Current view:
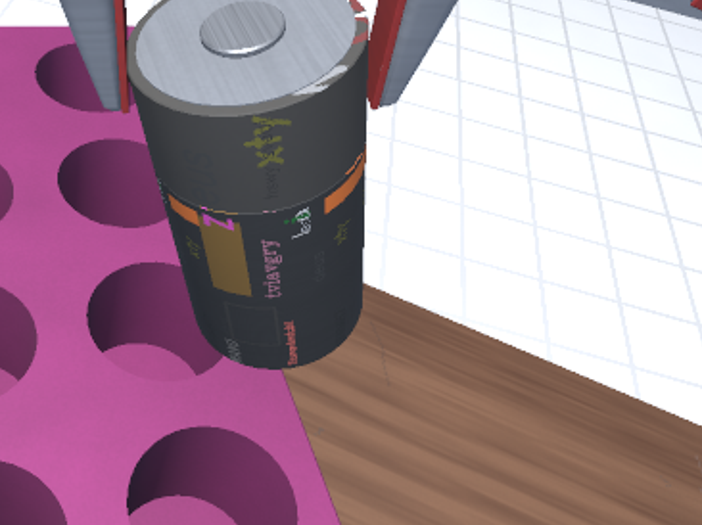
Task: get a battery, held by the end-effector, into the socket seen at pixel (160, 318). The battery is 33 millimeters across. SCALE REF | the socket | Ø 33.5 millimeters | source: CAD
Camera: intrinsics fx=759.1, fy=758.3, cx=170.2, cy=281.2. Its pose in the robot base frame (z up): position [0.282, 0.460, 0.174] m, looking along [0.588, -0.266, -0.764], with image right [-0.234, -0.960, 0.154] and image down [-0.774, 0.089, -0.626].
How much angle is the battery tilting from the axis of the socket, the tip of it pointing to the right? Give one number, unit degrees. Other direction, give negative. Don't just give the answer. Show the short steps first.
Tip at (276, 298)
50 mm back along its center line: (251, 97)
If it were straight, that would be at (365, 91)
The difference has a component of 106.7 px to the left
At about 6.85 px/mm, that's 106.7 / 6.85 = 15.6 mm
Its top leans asin(15.6 / 50) = 18° that way, so its tip points to the right
Answer: 18
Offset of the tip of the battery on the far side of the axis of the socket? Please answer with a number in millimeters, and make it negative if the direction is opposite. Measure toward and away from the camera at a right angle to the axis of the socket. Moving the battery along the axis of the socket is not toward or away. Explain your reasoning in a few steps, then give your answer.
Tip at (276, 298), socket at (160, 318)
Gap along the axis ≈ 23.8 mm
Pushed straight in, it lands at (248, 364)
Its miss has a component of 15.6 px nearer to the camera
Scale that way ≈ 3.59 px/mm
Offset = 15.6 / 3.59 = 4.3 mm
Answer: -4.3
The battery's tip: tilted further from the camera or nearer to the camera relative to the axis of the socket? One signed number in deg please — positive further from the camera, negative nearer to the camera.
7
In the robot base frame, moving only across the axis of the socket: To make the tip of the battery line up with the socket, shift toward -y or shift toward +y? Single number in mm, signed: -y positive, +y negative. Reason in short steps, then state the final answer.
Move to the right ≈ -21.9 mm, along [-0.50, -0.86, 0.00]
Move further from the camera ≈ 4.3 mm, along [0.86, -0.50, 0.00]
y: -21.9 × -0.86 + 4.3 × -0.5 = 16.7 mm
Answer: -16.7
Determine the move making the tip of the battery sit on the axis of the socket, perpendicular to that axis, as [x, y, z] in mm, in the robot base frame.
[14.8, 16.7, 0.0]
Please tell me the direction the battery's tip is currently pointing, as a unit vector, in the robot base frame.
[-0.06, -0.33, -0.94]
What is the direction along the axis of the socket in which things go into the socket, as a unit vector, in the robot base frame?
[0.00, 0.00, -1.00]
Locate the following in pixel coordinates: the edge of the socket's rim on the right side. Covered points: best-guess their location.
(230, 341)
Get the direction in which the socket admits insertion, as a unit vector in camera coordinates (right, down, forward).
[-0.15, 0.63, 0.76]
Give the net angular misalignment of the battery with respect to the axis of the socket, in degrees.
19 deg
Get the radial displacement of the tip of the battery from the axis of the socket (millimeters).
22.3 mm
